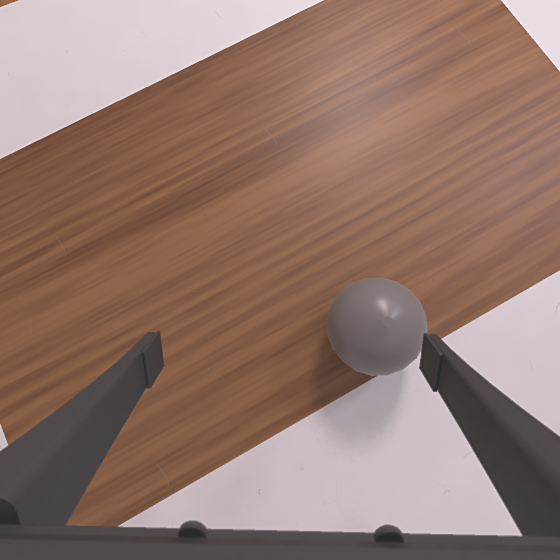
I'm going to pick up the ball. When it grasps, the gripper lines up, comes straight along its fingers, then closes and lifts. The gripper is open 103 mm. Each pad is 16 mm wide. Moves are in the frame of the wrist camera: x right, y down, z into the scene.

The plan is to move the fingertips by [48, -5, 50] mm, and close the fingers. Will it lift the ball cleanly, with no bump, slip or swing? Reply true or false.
true

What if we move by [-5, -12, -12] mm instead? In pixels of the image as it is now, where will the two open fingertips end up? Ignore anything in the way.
[137, 321] and [418, 322]
